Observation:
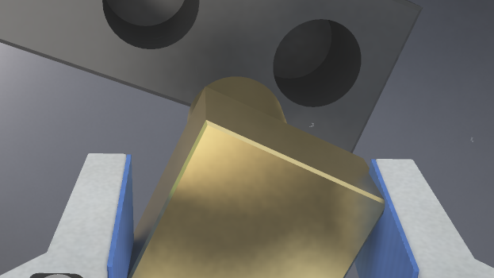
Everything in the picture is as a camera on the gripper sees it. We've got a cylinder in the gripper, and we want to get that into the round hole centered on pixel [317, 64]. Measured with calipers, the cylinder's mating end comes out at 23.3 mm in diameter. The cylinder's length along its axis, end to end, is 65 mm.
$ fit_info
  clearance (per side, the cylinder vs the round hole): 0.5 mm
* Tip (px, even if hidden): (235, 120)
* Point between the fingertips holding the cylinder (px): (248, 210)
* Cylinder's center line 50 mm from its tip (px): (247, 207)
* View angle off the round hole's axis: 22°
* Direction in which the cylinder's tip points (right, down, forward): [-0.02, -0.31, 0.95]

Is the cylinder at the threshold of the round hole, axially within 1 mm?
No
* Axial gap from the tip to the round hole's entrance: 17.5 mm
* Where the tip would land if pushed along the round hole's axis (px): (224, 98)
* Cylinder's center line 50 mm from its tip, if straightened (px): (281, 216)
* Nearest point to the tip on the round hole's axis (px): (337, 83)

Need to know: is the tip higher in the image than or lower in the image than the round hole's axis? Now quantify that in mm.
Lower, 8.4 mm

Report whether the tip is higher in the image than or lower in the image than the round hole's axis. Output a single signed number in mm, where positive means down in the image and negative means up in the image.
8.4

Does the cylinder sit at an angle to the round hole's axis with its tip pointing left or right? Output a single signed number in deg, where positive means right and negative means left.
7

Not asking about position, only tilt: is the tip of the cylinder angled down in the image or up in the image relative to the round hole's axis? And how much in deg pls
Down, 2°
